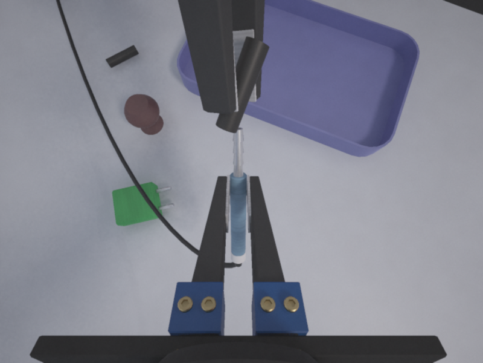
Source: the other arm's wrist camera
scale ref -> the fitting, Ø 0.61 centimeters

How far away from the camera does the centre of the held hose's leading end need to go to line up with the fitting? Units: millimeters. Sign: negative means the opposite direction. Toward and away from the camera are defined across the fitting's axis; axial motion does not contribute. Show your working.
Leading end at (225,128), fitting at (238,128)
Gap along the axis ≈ 3.5 mm
Pushed straight on, it lands at (226,135)
Its miss has a component of 7.3 px towards the camera
Scale that way ≈ 0.63 px/mm
Offset = 7.3 / 0.63 = 11.6 mm
Answer: 11.6
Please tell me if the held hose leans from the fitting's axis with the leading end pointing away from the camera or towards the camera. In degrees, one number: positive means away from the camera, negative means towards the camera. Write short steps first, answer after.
If it were straight, the held hose would be seen about 73° from end-on
It's seen about 80° from end-on
Its rear end leans 80 - 73 = 7° away from the camera, so its leading end points towards the camera
Answer: -7
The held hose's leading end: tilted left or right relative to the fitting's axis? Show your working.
Leading end at (225,128)
30 mm back along its center line: (249,64)
If it were straight, that would be at (224,58)
The difference has a component of 25.8 px right
At about 2.33 px/mm, that's 25.8 / 2.33 = 11.1 mm
Its rear end leans asin(11.1 / 30) = 22° that way, so its leading end points left
Answer: left
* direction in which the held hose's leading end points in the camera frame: [-0.37, 0.86, 0.36]
